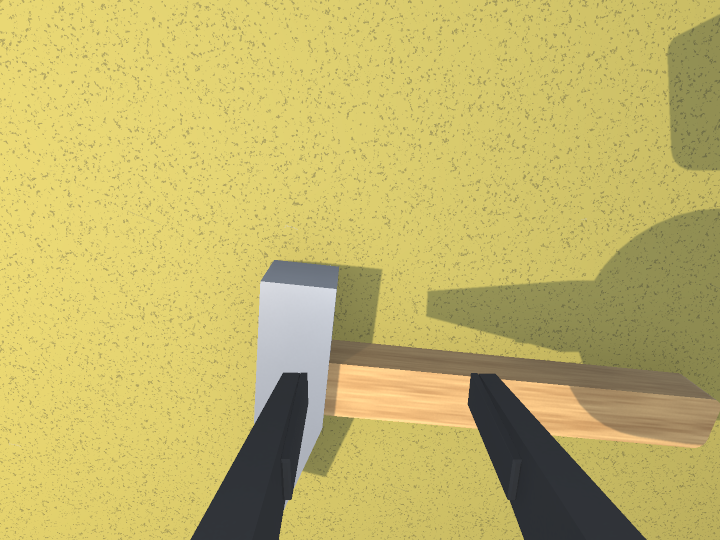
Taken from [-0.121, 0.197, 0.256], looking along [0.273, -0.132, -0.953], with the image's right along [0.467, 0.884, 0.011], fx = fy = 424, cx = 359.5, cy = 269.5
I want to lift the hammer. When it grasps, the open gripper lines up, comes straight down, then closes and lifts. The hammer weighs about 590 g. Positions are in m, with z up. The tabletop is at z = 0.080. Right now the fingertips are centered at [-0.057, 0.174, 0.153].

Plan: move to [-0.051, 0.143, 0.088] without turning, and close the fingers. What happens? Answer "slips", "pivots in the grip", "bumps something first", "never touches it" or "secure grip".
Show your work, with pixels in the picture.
Open fingertips: [271, 343] and [373, 344]
Their height above the table: 0.008 m
Way in: a finger hits the hammer at [259, 355].
Answer: bumps something first
